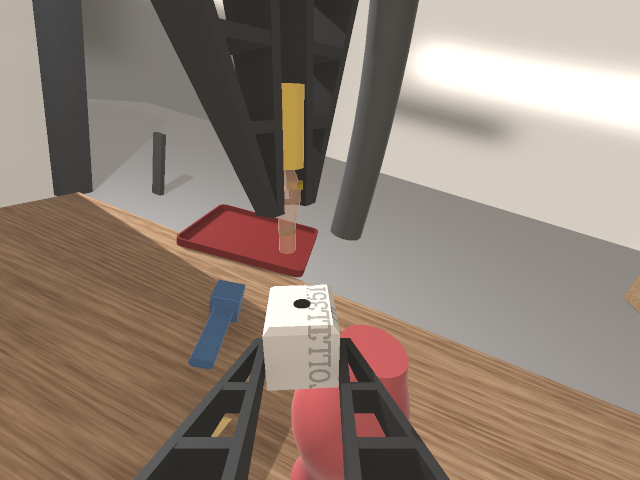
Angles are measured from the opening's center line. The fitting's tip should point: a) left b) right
b
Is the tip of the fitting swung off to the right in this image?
No.
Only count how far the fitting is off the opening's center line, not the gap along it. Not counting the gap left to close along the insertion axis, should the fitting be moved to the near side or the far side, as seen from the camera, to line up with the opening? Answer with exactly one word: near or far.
far
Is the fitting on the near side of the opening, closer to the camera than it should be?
Yes
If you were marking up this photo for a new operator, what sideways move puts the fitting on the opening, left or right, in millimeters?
Right, 3 mm
